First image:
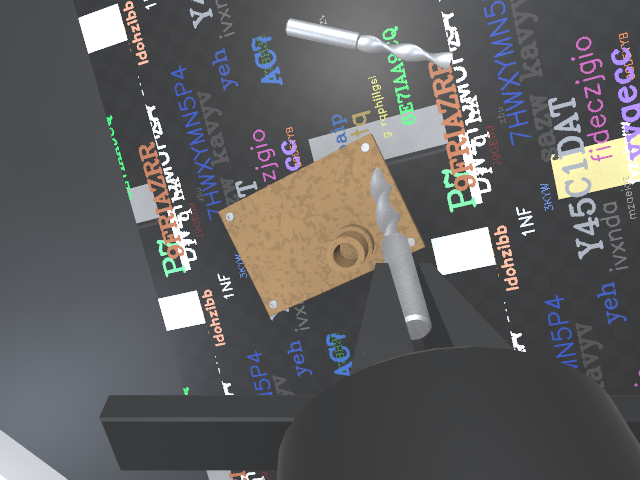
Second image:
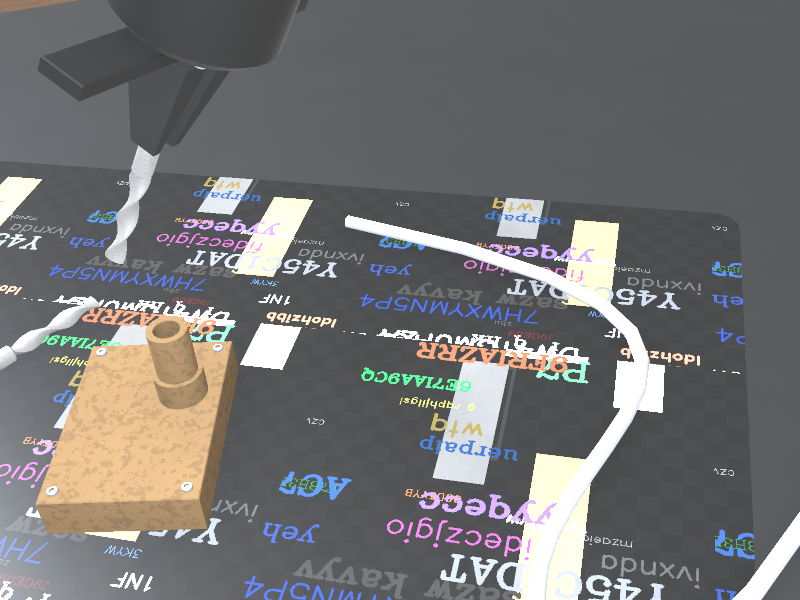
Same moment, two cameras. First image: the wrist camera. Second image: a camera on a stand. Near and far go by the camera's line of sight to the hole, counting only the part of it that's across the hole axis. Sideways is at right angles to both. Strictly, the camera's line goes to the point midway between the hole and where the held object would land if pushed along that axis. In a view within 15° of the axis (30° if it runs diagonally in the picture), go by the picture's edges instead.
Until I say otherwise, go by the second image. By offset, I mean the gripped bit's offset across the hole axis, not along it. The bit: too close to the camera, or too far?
Too far
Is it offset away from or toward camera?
Away
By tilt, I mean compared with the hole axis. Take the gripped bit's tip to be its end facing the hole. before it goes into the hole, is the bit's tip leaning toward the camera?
no
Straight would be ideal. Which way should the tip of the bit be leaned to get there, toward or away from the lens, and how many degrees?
Toward the lens, 13°
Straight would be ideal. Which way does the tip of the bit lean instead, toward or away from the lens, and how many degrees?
Away from the lens, 13°
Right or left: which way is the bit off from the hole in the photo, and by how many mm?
Left, 12.6 mm
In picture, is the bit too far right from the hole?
No
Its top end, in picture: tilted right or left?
right
